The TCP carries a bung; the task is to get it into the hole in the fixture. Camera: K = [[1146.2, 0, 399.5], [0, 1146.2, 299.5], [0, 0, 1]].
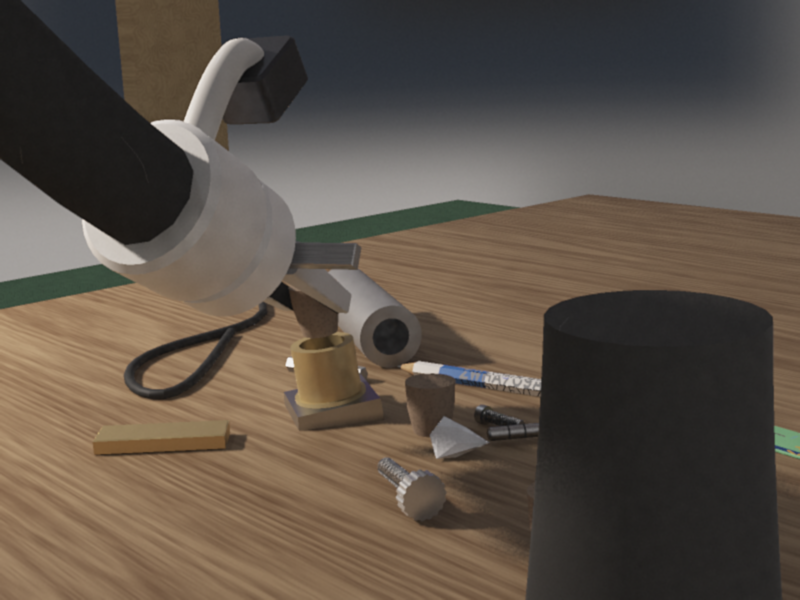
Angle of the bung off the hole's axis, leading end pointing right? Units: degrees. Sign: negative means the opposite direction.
-0.5
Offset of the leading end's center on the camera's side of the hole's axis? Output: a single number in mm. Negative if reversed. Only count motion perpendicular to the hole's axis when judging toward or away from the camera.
+0.9
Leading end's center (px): [320, 332]
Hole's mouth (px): [321, 342]
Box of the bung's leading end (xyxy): [303, 327, 337, 338]
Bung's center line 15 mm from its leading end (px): [315, 303]
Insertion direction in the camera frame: [0.14, 0.95, 0.26]
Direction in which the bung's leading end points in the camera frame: [0.13, 0.96, 0.26]
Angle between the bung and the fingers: 55.8 deg
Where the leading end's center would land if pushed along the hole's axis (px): [322, 342]
